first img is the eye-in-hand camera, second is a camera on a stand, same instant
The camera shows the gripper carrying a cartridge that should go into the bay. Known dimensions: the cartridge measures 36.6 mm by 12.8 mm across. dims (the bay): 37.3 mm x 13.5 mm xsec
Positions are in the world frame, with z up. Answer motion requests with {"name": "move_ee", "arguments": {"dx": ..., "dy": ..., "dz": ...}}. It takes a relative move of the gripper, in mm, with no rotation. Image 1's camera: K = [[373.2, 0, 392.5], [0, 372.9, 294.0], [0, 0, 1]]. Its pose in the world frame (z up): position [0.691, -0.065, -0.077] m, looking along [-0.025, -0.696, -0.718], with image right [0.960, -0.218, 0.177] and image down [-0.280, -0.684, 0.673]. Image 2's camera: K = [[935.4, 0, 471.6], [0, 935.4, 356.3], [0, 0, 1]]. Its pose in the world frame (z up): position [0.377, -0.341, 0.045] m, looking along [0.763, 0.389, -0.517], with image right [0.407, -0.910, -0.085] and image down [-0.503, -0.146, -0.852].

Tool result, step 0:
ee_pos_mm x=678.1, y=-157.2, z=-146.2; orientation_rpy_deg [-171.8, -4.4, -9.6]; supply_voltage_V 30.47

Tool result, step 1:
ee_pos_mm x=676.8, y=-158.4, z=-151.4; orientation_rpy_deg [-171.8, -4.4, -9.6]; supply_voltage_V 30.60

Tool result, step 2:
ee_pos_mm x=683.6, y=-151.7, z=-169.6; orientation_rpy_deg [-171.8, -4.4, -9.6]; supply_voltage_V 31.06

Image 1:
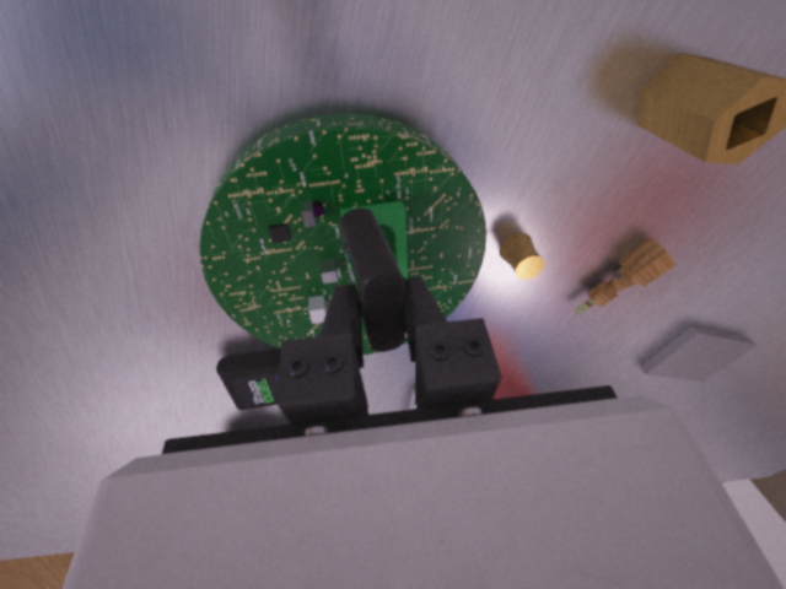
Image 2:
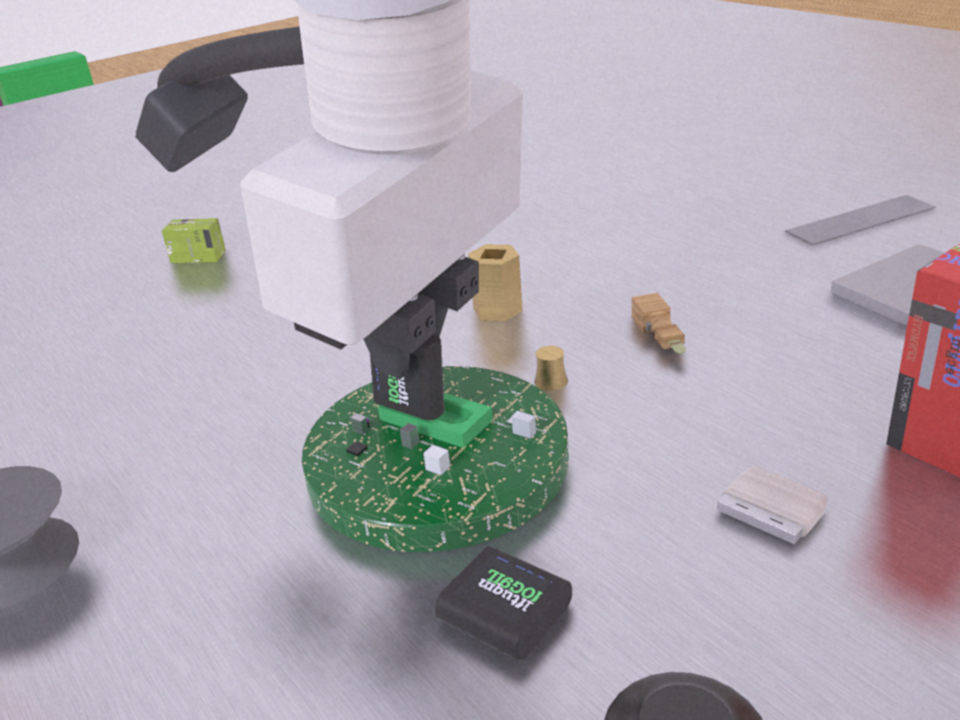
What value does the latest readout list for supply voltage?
31.06 V

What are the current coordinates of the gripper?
x=683.6, y=-151.7, z=-169.6

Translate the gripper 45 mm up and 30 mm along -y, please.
{"name": "move_ee", "arguments": {"dx": 0.0, "dy": -30.0, "dz": 45.0}}
